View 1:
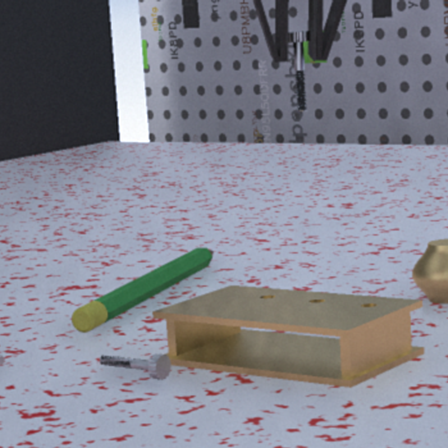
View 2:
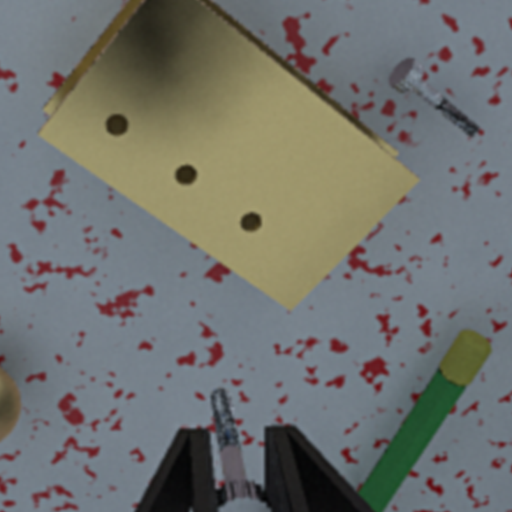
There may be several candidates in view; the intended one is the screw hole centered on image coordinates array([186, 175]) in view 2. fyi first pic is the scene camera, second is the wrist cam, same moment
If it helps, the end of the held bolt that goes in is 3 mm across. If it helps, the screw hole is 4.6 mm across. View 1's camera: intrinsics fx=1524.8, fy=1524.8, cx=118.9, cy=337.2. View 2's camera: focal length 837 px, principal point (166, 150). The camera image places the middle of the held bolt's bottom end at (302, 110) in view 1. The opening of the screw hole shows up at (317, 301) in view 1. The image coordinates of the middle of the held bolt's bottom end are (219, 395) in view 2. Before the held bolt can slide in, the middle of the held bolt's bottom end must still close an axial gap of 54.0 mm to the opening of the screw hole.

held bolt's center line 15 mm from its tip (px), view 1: (299, 57)
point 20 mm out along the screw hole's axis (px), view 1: (313, 232)
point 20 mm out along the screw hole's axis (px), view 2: (195, 222)
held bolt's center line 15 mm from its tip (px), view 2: (234, 473)
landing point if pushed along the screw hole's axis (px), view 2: (187, 219)
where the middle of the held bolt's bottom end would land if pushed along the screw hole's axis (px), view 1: (311, 294)
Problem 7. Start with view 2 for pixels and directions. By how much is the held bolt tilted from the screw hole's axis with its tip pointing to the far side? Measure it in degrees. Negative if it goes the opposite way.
0
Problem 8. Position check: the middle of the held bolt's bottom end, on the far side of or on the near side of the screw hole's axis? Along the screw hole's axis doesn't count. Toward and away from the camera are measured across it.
far side
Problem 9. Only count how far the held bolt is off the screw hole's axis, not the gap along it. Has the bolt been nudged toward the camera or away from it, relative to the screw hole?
Away from it
